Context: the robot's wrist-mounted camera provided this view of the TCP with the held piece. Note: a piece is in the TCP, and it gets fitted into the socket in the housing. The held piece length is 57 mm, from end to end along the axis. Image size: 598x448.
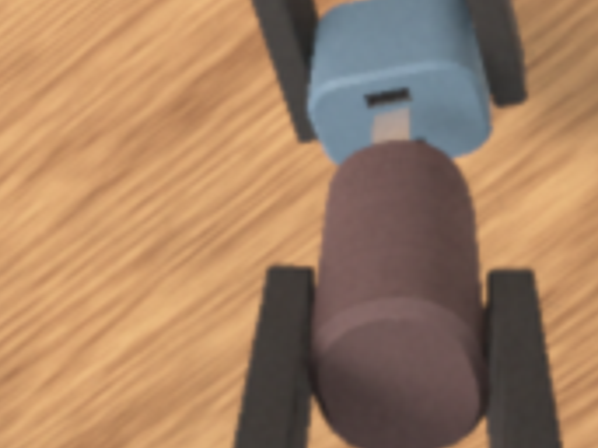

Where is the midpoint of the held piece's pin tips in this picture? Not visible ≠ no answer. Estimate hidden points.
(402, 144)

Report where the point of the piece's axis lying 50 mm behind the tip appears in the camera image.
(399, 348)

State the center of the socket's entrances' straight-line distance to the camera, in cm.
20.4 cm

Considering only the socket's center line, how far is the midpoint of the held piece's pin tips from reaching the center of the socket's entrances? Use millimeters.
6.6 mm

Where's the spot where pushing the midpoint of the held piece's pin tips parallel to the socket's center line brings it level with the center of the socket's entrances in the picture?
(403, 117)

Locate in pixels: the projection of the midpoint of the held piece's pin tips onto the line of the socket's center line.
(396, 150)

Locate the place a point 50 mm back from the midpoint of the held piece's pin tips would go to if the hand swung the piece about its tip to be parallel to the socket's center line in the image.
(397, 414)

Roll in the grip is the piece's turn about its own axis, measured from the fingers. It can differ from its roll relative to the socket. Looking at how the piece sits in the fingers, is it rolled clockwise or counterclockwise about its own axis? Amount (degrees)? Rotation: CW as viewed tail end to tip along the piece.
Counterclockwise, 17 degrees

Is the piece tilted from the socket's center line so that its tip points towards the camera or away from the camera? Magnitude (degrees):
Away, 14 degrees

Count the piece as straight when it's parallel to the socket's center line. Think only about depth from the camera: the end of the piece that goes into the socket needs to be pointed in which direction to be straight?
Toward the camera

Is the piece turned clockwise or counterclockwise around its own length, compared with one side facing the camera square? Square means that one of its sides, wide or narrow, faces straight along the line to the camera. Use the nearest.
Counterclockwise

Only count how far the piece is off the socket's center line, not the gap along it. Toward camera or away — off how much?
1.5 mm toward the camera.

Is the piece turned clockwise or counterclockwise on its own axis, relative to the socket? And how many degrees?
Counterclockwise, 1 degree

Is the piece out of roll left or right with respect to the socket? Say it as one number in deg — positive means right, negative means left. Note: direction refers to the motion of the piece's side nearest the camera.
-1
